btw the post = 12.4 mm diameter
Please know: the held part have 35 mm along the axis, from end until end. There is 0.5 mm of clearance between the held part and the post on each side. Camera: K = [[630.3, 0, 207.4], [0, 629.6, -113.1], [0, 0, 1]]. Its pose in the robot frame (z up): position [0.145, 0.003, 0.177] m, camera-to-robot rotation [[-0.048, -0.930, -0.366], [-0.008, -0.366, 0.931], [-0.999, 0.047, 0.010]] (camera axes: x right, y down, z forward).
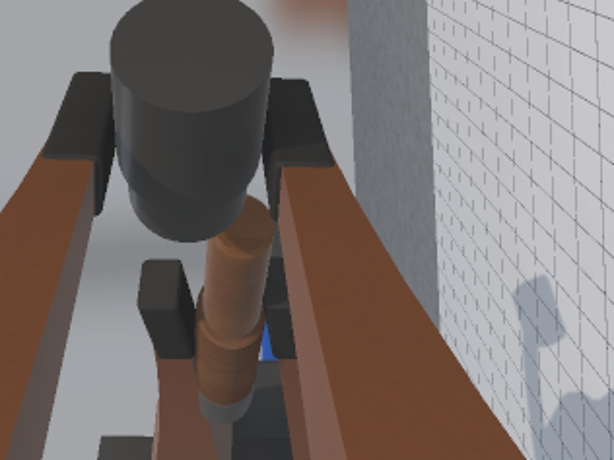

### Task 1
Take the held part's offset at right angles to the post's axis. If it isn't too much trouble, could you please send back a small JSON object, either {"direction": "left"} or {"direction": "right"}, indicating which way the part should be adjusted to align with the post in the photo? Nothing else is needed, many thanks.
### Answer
{"direction": "right"}
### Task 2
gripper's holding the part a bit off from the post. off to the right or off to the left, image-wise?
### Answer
to the left
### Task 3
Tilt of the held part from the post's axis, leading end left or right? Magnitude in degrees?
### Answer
0°
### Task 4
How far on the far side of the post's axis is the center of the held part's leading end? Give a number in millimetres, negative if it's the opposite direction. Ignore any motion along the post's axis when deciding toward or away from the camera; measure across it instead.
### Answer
-1
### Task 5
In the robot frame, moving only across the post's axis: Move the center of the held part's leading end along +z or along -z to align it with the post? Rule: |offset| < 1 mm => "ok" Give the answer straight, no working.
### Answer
-z
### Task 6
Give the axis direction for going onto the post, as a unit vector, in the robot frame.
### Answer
[-0.98, 0.20, 0.08]
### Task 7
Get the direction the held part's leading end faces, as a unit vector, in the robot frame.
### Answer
[-0.98, 0.19, 0.08]
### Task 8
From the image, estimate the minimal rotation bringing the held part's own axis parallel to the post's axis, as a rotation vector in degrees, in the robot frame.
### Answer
[0, 0, 0]
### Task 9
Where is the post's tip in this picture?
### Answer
(241, 222)
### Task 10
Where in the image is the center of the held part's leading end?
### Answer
(187, 184)
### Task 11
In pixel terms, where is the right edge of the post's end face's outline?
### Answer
(270, 225)
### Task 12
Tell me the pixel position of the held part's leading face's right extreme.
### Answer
(246, 189)
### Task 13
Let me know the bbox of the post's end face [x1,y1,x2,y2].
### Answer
[213, 195, 270, 251]
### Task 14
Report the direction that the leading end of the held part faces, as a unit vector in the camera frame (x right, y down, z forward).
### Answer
[-0.03, 0.84, 0.54]
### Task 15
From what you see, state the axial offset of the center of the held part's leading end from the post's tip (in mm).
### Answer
12 mm
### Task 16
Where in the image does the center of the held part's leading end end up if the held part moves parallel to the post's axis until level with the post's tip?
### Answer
(186, 221)
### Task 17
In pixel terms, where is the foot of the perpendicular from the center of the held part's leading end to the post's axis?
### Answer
(246, 185)
